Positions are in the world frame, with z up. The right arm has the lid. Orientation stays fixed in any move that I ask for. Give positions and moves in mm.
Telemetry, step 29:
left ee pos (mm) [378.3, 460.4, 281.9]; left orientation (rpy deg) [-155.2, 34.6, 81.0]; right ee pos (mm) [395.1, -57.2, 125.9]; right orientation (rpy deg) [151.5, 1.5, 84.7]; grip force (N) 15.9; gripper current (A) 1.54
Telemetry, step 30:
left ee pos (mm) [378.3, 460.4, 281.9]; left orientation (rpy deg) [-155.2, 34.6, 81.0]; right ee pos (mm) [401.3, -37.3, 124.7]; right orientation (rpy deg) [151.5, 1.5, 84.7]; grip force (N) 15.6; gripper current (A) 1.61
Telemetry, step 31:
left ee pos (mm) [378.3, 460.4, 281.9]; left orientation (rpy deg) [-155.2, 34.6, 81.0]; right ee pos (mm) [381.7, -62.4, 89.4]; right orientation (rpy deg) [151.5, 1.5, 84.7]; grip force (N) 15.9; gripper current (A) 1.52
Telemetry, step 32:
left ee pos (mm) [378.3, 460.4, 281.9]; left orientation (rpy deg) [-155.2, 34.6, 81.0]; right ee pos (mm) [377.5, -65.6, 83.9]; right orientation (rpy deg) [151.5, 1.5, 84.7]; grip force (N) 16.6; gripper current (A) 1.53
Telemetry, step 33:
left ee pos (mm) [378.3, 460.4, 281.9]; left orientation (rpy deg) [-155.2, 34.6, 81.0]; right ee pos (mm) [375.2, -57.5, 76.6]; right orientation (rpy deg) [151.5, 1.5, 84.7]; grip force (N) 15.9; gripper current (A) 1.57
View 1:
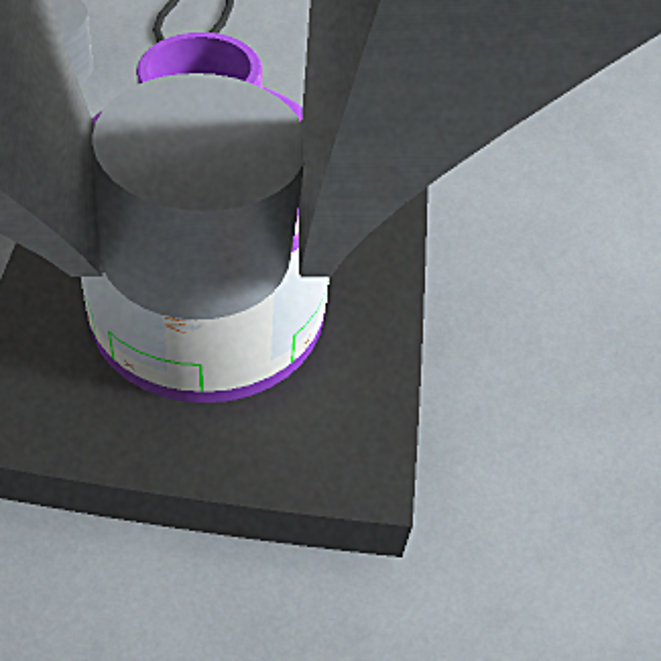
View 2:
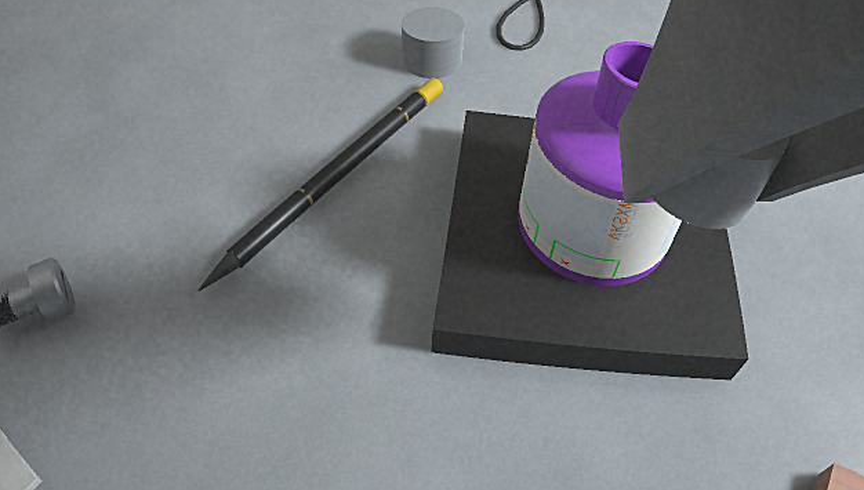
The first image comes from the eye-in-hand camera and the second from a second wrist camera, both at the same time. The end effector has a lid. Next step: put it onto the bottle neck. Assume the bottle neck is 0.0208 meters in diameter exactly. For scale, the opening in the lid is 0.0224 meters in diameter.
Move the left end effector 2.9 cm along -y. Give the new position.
[378.3, 431.4, 281.9]

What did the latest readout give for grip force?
15.9 N
